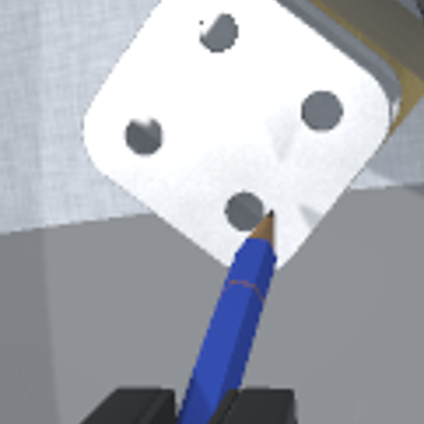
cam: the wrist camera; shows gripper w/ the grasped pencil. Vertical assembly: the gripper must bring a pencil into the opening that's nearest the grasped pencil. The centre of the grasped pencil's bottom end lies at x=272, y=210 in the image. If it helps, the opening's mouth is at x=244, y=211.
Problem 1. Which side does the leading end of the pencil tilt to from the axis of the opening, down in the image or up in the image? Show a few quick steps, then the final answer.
Leading end at x=272, y=210
50 mm back along its center line: x=224, y=351
If it were straight, that would be at x=214, y=289
The difference has a component of 65.7 px down in the image
At about 5.86 px/mm, that's 65.7 / 5.86 = 11.2 mm
Its tail end leans asin(11.2 / 50) = 13° that way, so its leading end points up in the image
Answer: Up

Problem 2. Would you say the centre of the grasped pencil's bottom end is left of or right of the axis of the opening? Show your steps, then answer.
Leading end at x=272, y=210, opening at x=244, y=211
Gap along the axis ≈ 10.9 mm
Pushed straight in, it lands at x=281, y=198
Its miss has a component of 37.6 px right
Scale that way ≈ 4.56 px/mm
Offset = 37.6 / 4.56 = 8.2 mm
Answer: Right

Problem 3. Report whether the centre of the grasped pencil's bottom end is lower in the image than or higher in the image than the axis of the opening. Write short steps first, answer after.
Leading end at x=272, y=210, opening at x=244, y=211
Gap along the axis ≈ 10.9 mm
Pushed straight in, it lands at x=281, y=198
Its miss has a component of 12.1 px up in the image
Scale that way ≈ 4.54 px/mm
Offset = 12.1 / 4.54 = 2.7 mm
Answer: Higher

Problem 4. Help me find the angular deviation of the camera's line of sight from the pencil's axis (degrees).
29°

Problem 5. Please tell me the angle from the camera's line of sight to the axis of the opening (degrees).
19°

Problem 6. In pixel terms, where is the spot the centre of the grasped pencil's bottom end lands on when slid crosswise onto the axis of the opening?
x=233, y=224
